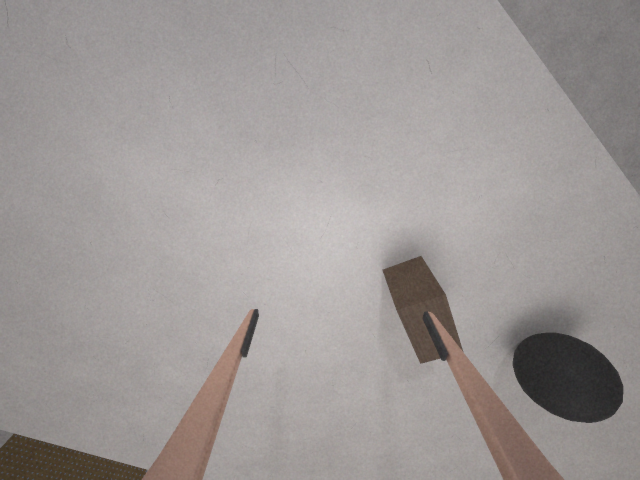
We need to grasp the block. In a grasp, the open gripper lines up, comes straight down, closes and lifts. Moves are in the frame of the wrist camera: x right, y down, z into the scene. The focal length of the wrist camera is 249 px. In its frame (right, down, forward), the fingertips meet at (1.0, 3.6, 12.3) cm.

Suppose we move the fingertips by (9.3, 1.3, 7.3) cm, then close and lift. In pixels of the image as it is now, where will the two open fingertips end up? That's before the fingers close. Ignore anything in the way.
(399, 301) and (503, 303)

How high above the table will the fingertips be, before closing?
1.5 cm

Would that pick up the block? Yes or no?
No

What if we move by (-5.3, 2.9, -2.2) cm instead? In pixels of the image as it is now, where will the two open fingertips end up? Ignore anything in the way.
(114, 398) and (313, 401)

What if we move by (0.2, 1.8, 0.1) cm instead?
(264, 347) and (426, 350)

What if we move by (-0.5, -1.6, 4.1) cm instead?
(267, 269) and (390, 271)

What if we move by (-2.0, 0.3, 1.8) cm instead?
(232, 308) and (375, 310)

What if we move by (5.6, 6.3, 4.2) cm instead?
(359, 388) and (481, 390)

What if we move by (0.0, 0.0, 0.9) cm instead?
(263, 306) and (415, 309)

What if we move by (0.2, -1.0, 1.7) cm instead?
(270, 286) and (414, 288)

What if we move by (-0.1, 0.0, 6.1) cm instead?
(277, 288) and (387, 289)
